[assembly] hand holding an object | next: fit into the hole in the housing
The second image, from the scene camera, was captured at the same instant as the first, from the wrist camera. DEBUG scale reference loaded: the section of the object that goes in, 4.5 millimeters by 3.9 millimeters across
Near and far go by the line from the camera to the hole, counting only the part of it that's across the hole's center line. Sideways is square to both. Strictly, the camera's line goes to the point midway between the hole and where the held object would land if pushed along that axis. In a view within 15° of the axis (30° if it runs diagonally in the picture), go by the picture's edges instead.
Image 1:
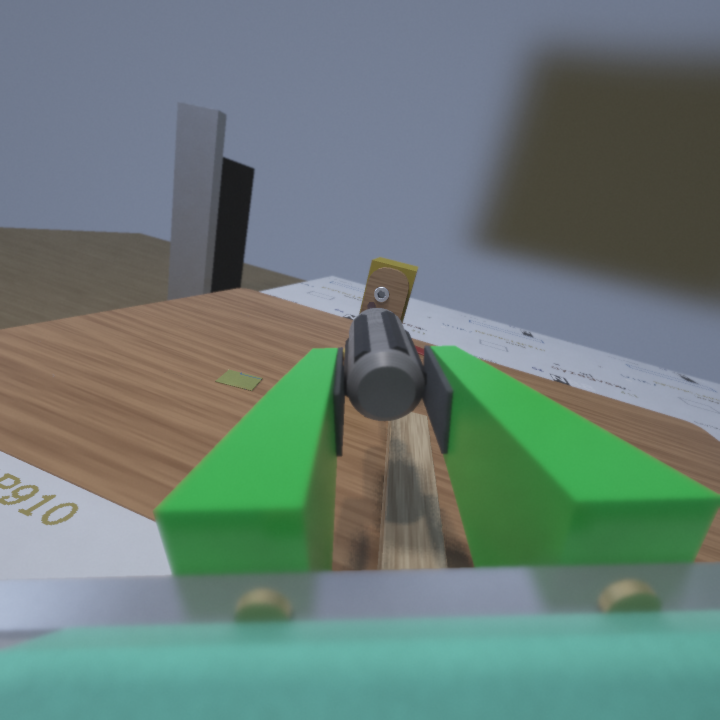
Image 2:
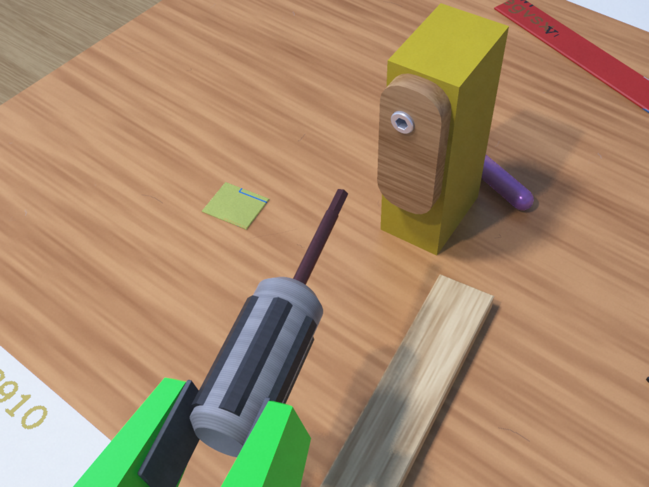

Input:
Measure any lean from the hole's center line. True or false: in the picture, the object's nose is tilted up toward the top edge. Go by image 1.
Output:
True
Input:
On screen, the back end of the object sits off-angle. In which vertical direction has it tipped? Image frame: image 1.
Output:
Down
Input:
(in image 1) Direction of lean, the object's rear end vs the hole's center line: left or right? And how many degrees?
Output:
11 degrees right
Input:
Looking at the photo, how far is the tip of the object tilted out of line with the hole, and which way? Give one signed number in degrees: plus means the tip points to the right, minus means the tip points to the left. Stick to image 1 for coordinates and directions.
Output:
-11°
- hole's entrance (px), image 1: [381, 294]
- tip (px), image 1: [371, 305]
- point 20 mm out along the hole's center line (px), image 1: [376, 299]
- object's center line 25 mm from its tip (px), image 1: [373, 319]
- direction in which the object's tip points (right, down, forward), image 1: [-0.01, -0.39, 0.92]
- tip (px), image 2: [342, 192]
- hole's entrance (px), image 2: [401, 123]
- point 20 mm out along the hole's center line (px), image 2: [373, 156]
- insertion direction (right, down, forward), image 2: [0.54, -0.66, 0.52]
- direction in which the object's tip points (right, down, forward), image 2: [0.36, -0.75, 0.55]
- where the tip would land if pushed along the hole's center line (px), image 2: [401, 123]
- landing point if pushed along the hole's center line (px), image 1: [381, 294]
